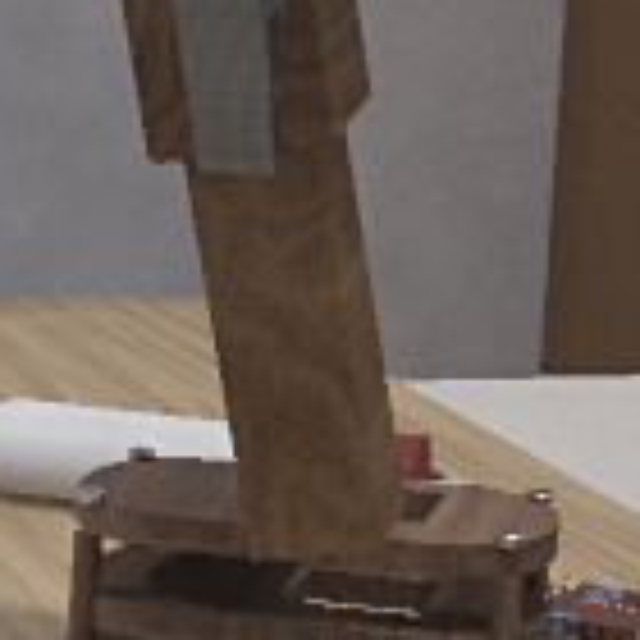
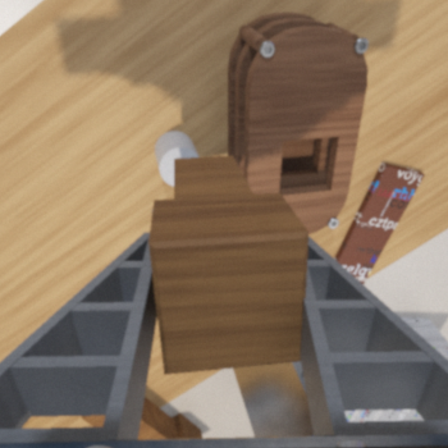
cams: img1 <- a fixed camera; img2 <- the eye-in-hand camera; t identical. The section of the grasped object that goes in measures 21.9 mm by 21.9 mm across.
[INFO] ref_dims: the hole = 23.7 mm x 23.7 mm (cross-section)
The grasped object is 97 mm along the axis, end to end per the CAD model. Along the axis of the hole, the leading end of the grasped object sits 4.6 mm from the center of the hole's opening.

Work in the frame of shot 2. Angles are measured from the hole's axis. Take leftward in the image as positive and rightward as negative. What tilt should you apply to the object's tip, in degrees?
6.8°
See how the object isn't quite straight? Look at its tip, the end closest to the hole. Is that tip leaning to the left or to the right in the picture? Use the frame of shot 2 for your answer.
Right
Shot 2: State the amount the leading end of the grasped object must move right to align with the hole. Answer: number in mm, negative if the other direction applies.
43.8
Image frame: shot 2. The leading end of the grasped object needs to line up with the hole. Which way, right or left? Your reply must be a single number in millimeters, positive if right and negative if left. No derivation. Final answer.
43.8
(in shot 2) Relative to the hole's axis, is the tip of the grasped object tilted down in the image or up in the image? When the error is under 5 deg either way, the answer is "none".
Down
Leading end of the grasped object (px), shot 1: (330, 531)
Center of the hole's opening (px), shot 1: (369, 501)
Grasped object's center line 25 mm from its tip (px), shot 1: (305, 384)
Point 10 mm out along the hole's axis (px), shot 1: (373, 444)
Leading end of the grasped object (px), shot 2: (205, 185)
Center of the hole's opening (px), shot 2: (308, 167)
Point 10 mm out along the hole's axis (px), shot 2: (317, 177)
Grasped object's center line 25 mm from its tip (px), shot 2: (209, 205)
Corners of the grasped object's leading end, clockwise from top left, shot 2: (174, 158), (232, 155), (234, 211), (179, 214)
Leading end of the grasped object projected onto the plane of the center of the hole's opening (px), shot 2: (203, 180)
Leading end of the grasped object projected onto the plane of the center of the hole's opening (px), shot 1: (328, 559)
